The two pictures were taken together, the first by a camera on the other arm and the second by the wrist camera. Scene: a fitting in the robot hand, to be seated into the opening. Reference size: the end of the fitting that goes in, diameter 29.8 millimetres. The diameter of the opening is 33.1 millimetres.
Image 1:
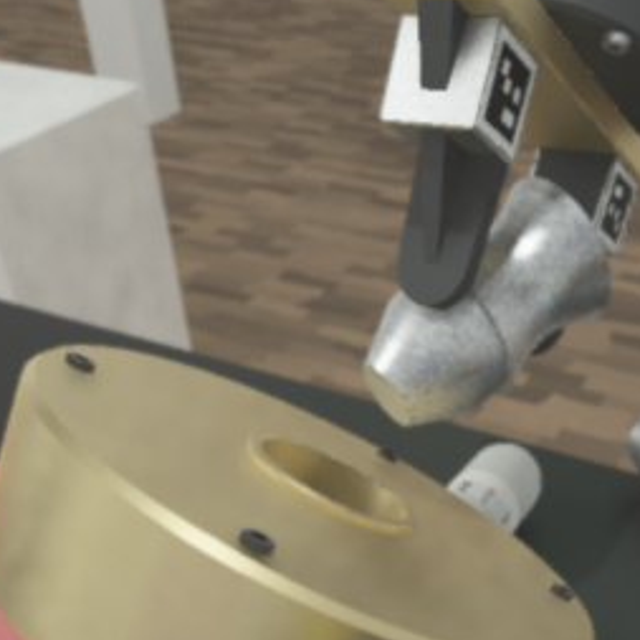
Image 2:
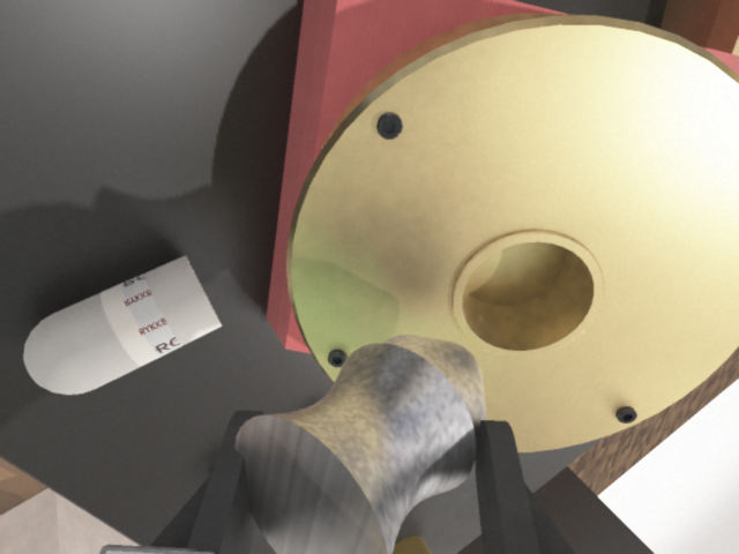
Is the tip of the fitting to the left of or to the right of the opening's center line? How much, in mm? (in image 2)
22.4 mm left
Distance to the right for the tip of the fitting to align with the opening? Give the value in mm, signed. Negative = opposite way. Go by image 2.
22.4
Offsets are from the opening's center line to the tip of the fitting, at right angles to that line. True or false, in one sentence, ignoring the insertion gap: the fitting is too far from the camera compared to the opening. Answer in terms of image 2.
True, it is too far from the camera.
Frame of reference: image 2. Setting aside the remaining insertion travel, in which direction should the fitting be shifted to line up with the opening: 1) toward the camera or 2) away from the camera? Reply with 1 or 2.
1
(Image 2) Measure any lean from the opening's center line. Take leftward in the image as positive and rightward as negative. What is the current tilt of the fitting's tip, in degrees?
-29°
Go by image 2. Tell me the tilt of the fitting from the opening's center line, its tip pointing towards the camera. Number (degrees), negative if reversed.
-20
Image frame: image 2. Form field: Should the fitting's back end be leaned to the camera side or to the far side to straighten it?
The back end should be leaned 20° to the far side.
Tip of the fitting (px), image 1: x=386, y=395
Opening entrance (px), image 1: x=336, y=478
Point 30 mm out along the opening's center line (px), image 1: x=401, y=337
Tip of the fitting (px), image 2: x=451, y=371
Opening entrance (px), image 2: x=527, y=300
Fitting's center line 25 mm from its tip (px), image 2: x=393, y=425
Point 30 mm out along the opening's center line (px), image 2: x=561, y=379
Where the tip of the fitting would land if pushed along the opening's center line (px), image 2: x=445, y=331
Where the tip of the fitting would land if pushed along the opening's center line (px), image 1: x=355, y=462
